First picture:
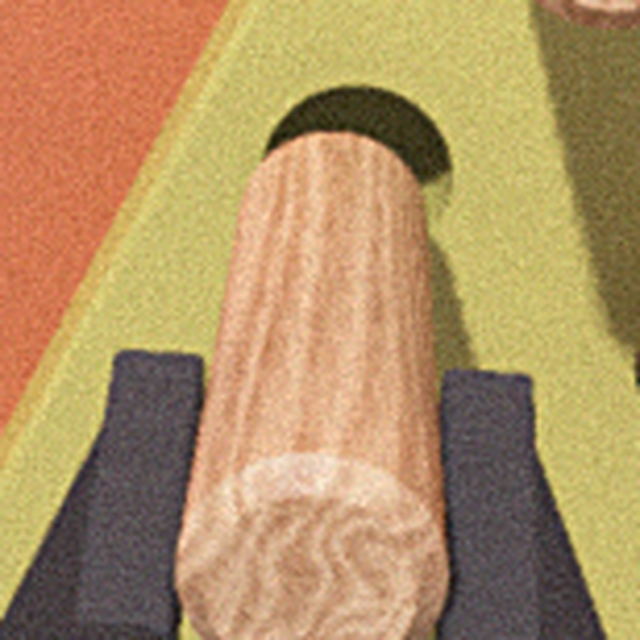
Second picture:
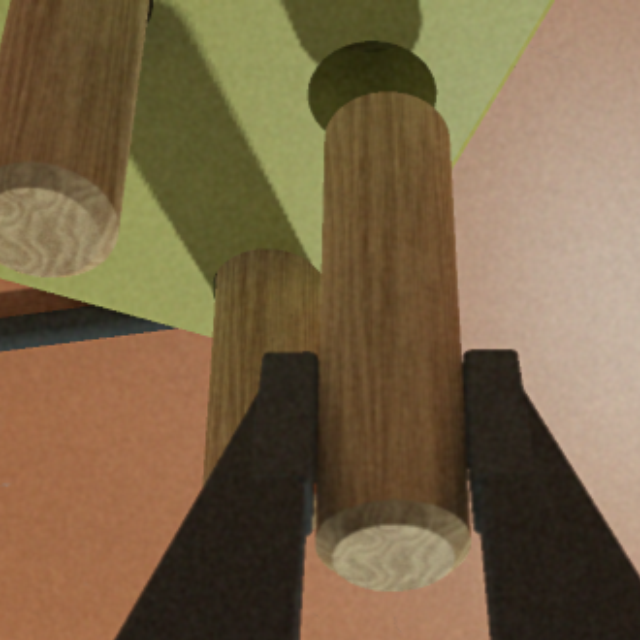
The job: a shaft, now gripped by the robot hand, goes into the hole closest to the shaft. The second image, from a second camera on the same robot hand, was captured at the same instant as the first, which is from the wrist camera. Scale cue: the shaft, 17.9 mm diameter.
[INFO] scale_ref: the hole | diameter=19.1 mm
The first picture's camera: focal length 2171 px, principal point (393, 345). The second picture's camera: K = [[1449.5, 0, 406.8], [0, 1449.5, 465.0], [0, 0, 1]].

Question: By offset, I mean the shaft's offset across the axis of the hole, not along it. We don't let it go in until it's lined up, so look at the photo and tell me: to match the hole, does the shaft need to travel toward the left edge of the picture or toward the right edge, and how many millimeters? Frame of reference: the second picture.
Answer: Toward the left edge, 2.0 mm
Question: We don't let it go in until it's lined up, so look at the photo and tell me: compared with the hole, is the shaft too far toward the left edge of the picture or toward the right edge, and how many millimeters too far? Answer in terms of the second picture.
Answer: Toward the right edge, 2.0 mm
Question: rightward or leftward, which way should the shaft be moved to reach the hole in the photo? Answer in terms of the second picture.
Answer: leftward
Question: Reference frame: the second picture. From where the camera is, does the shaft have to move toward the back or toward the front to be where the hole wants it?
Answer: back
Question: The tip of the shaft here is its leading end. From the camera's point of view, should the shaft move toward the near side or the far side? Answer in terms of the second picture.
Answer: Toward the far side.
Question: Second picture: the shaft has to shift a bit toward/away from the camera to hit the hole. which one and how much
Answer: away, 0.6 mm
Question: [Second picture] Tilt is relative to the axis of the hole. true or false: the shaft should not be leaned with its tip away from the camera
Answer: false
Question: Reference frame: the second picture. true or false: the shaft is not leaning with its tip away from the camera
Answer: true
